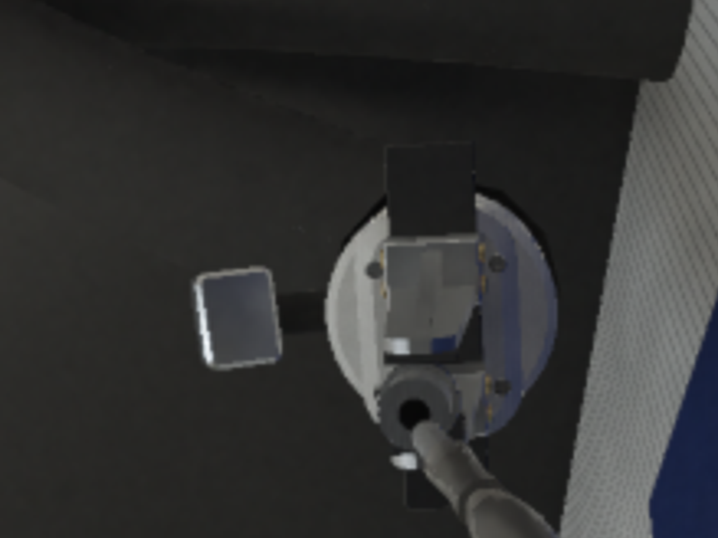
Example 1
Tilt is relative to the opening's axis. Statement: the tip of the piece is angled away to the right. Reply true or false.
false
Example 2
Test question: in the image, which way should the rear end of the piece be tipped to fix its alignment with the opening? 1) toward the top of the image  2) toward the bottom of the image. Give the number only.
1
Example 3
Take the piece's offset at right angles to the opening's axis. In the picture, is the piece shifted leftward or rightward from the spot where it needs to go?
It's shifted rightward.
